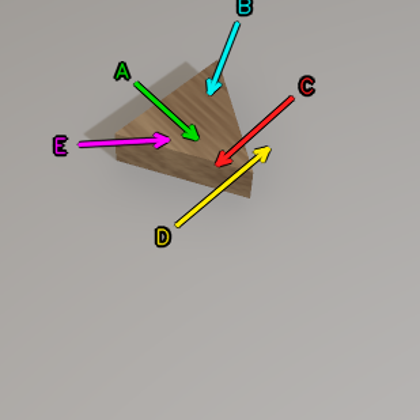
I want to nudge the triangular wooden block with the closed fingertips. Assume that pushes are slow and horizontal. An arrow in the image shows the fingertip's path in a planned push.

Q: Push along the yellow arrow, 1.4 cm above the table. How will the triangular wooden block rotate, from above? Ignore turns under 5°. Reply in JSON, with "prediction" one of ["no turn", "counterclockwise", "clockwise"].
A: {"prediction": "counterclockwise"}
